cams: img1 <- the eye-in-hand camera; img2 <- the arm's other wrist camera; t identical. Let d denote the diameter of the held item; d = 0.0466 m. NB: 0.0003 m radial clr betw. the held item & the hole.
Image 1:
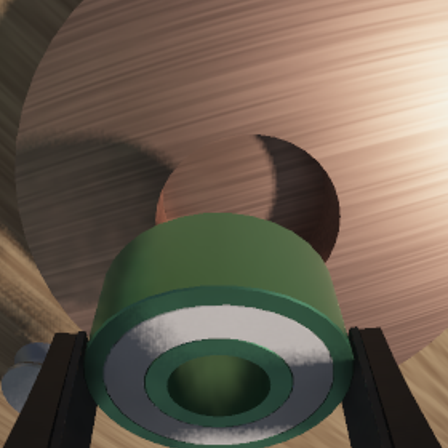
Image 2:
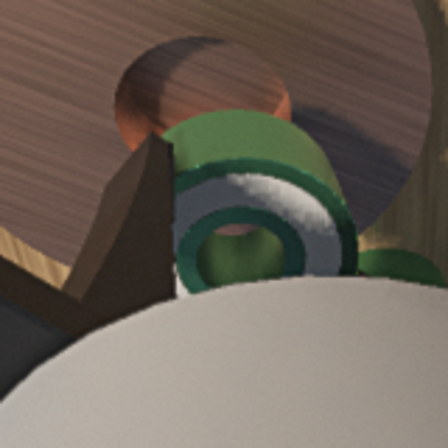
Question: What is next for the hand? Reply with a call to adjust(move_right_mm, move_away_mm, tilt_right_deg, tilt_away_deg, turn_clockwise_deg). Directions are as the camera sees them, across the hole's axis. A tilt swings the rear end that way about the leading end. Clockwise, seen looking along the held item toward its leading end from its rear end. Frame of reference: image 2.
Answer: adjust(-9.3, -1.0, -6, 7, 0)
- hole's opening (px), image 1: (249, 225)
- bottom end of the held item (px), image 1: (218, 311)
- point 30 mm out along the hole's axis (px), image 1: (259, 288)
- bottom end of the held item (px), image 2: (232, 202)
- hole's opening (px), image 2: (201, 114)
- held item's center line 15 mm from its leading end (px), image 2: (238, 247)
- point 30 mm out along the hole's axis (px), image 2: (192, 191)
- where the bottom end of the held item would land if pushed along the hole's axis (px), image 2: (235, 121)
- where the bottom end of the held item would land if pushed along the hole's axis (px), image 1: (216, 242)
